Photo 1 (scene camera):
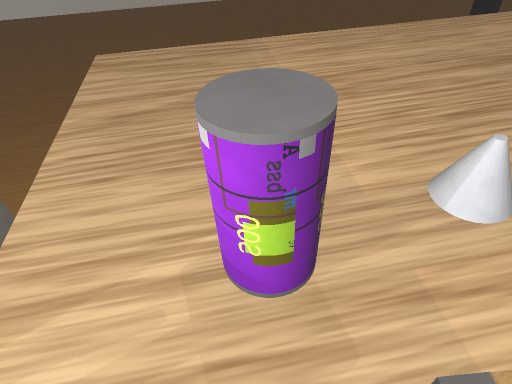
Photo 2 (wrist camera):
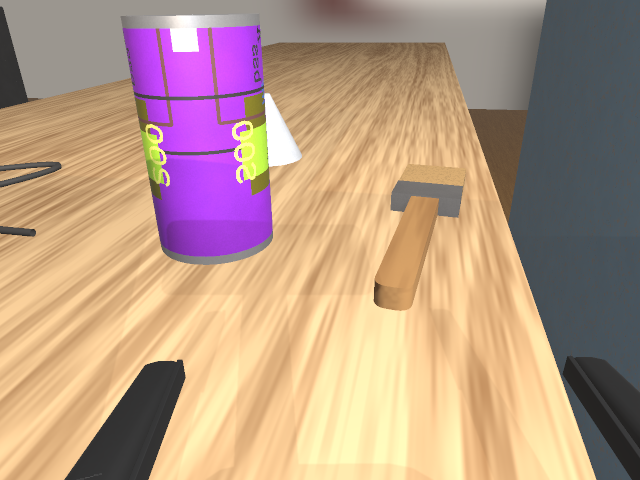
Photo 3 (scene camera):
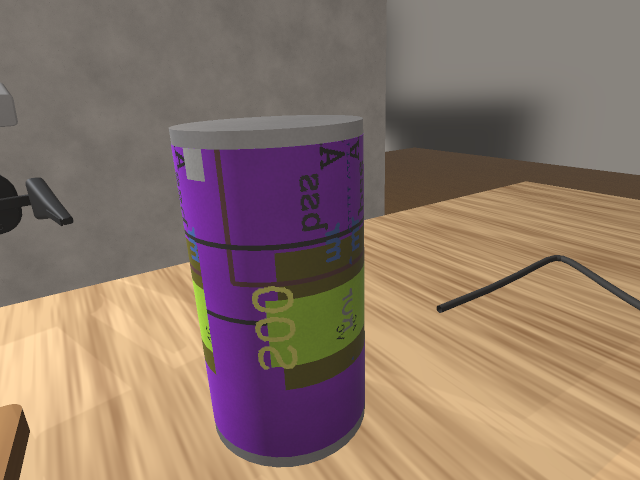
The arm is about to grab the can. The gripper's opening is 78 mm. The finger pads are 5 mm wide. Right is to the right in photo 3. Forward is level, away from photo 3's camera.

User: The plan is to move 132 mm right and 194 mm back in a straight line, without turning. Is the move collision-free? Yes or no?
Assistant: Yes
